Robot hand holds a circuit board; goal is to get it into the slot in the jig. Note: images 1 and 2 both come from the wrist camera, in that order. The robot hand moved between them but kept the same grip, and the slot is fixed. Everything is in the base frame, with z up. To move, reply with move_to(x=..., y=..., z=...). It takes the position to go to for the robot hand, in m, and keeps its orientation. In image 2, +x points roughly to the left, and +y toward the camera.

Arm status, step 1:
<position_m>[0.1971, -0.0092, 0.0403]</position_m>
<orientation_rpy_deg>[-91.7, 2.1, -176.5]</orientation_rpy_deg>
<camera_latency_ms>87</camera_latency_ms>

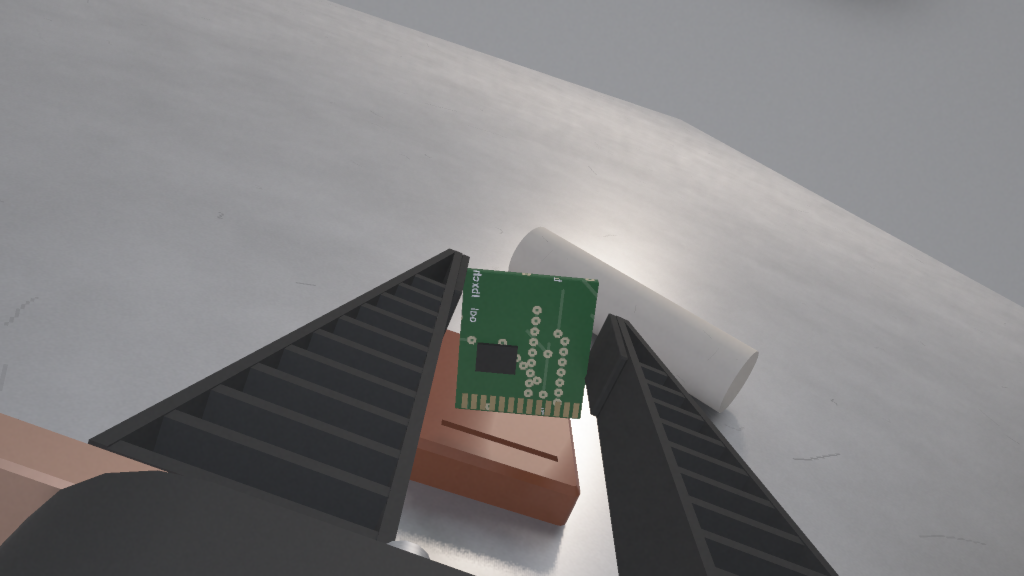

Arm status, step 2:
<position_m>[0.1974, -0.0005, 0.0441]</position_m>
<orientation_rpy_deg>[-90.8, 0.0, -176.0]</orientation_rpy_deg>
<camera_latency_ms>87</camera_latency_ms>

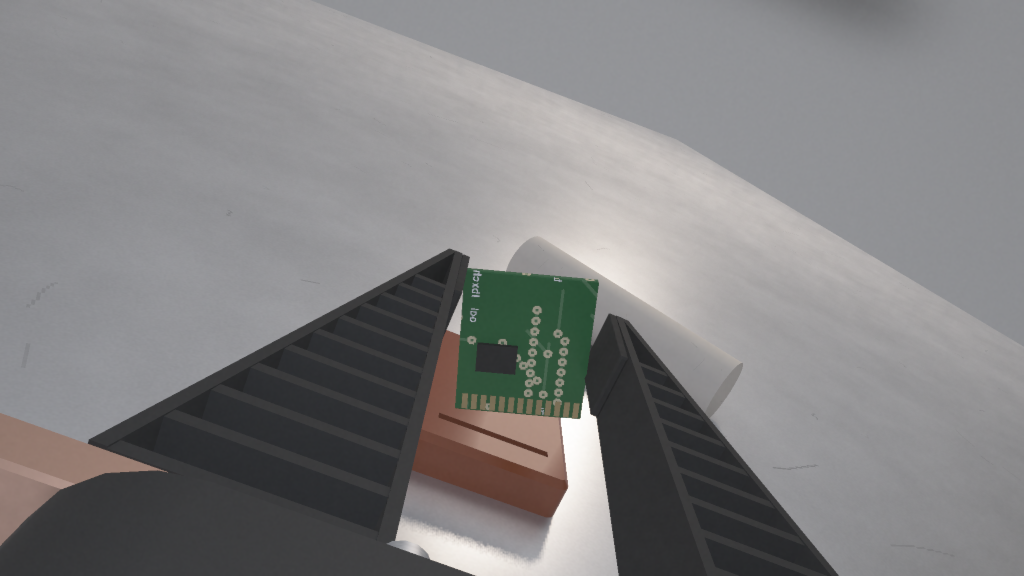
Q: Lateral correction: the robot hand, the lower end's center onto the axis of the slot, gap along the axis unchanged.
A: move_to(x=0.1986, y=-0.0118, z=0.0441)
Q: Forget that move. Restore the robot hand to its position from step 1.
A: move_to(x=0.1971, y=-0.0092, z=0.0403)
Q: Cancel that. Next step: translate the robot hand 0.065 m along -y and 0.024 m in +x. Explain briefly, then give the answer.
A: Now at [0.1974, -0.0005, 0.0441]
Move by [0.0240, -0.0650, 0.0000]
x: 0.1974 + 0.0240 = 0.2214
y: -0.0005 - 0.0650 = -0.0655
z: 0.0441 + 0.0000 = 0.0441
Answer: move_to(x=0.2214, y=-0.0655, z=0.0441)
